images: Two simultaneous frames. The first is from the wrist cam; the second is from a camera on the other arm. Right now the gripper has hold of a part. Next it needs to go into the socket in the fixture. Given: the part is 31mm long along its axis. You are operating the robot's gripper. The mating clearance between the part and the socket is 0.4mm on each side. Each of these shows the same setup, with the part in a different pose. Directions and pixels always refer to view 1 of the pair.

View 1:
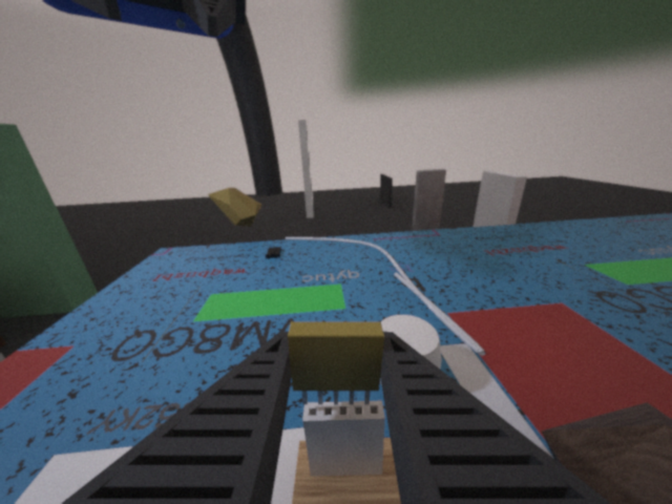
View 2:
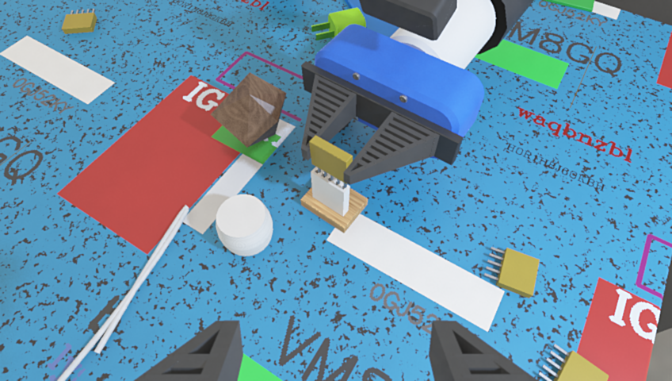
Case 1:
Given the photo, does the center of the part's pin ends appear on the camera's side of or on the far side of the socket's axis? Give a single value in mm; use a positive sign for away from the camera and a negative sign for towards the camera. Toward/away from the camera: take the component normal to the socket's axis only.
1
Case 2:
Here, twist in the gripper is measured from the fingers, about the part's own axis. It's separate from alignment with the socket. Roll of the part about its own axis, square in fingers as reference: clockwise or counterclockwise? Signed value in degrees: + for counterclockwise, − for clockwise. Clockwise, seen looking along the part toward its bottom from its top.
0
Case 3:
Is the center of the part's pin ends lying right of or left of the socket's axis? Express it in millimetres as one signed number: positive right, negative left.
-2
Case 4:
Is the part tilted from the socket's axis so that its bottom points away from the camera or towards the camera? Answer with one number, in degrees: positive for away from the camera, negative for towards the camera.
0
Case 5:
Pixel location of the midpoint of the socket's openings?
[343, 410]

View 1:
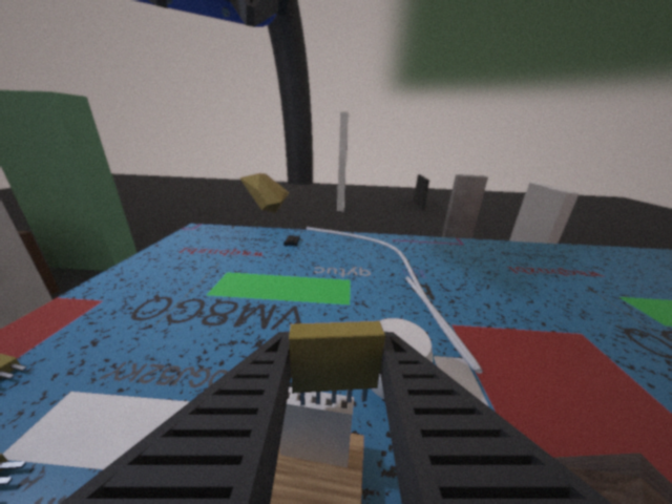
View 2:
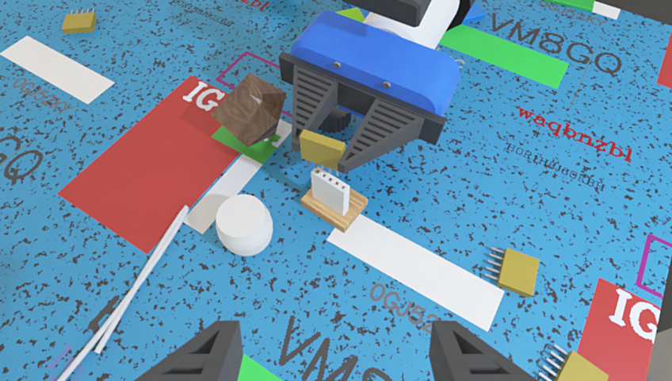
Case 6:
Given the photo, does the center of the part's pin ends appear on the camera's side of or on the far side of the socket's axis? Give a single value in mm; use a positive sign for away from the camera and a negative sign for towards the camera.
-3
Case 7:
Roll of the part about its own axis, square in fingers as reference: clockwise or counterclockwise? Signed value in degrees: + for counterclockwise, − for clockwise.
5
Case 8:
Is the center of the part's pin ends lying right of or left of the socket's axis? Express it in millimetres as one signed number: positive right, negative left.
6
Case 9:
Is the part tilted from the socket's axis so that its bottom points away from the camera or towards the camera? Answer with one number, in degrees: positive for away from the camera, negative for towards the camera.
0
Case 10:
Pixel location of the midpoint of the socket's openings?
[315, 399]

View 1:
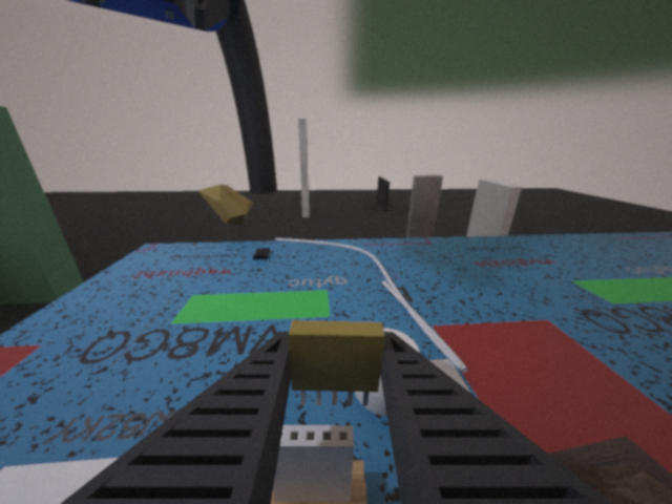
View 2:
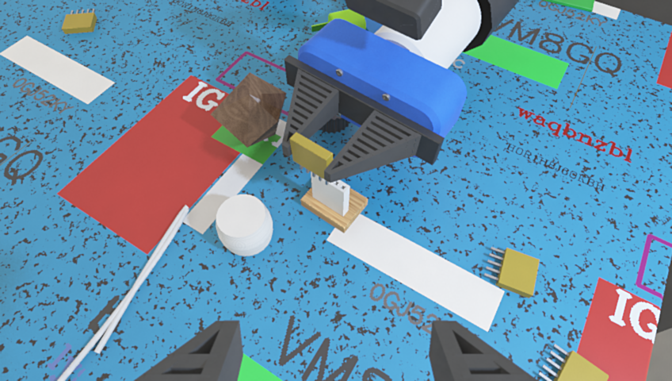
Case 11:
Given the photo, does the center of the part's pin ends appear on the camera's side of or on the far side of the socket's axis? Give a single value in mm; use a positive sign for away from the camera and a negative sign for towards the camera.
6
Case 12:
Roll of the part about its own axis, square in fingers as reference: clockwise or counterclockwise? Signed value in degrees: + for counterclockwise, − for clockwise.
0
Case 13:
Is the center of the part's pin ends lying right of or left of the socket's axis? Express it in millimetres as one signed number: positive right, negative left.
8
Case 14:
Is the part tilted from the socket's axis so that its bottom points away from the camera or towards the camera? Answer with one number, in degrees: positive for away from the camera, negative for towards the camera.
-1
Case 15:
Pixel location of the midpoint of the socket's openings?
[310, 435]

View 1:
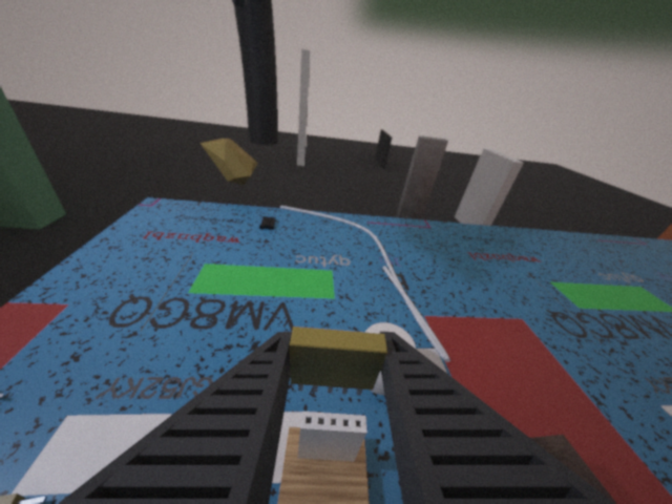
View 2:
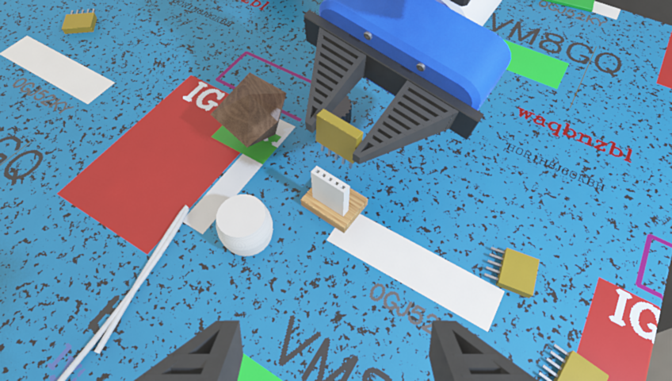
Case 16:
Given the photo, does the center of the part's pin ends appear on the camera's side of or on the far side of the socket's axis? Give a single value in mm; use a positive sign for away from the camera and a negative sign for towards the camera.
-1
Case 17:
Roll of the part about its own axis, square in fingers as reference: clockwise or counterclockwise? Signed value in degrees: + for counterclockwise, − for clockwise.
-1
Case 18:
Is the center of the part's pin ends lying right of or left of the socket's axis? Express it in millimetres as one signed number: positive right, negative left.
-4
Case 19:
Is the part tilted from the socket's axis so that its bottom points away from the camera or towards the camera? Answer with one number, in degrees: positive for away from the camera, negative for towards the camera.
3
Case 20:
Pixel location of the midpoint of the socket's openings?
[333, 421]

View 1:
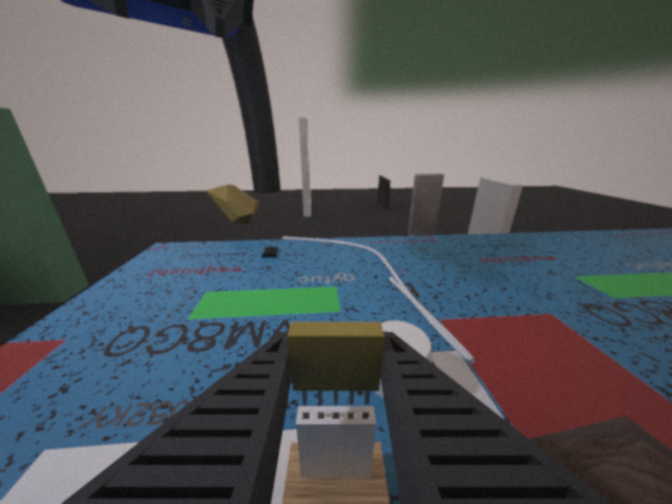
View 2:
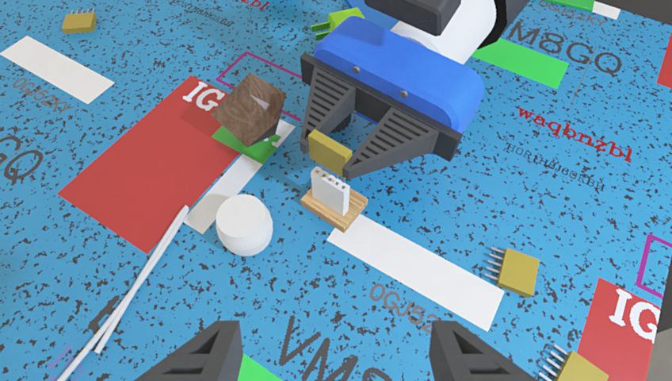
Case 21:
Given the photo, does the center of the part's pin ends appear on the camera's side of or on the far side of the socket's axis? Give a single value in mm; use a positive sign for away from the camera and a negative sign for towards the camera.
0
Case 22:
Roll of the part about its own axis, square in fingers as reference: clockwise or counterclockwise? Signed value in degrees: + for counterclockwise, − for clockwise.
0
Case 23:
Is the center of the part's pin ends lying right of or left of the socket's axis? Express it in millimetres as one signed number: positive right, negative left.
0
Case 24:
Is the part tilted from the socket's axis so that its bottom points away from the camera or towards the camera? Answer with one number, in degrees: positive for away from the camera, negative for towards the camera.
0
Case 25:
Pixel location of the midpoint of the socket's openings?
[336, 415]
